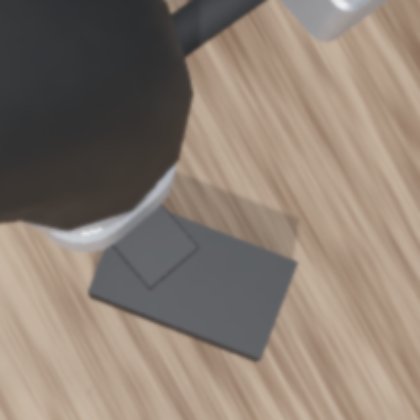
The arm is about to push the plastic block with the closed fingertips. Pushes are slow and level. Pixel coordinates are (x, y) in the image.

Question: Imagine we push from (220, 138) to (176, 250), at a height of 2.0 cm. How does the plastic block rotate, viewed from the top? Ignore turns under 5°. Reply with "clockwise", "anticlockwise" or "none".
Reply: anticlockwise
